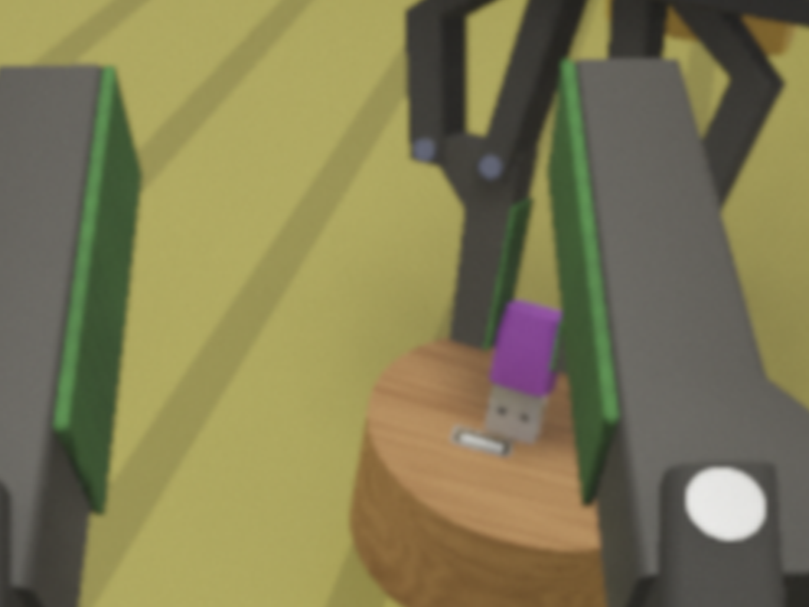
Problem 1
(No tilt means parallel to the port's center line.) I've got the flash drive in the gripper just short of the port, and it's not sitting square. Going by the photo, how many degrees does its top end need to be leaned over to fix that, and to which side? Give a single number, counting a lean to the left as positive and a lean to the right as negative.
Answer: -3°
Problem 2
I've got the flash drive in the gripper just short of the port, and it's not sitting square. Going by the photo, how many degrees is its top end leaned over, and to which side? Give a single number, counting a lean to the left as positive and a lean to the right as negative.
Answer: 3°
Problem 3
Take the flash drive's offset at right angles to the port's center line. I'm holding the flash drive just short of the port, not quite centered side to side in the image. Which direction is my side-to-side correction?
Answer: Leftward.
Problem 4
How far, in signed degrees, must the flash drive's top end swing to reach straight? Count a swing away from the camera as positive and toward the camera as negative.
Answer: -16°
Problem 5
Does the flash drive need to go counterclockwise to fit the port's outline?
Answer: Yes
